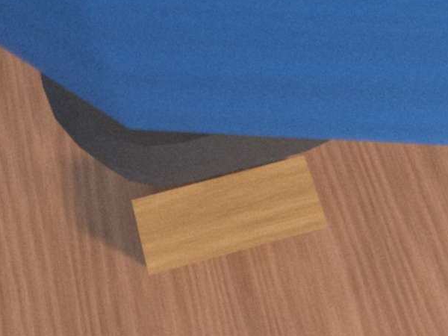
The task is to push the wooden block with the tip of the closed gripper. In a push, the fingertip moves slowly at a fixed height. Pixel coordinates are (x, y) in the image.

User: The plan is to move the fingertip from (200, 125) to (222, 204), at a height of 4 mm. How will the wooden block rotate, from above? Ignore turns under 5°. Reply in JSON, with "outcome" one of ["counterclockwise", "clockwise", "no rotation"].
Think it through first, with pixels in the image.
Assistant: In the image, it goes mostly down.
The center of mass is at (226, 213).
The push's line passes through the center of mass.
Pushing down, through the center of mass, slides it with almost no turn.
Answer: {"outcome": "no rotation"}
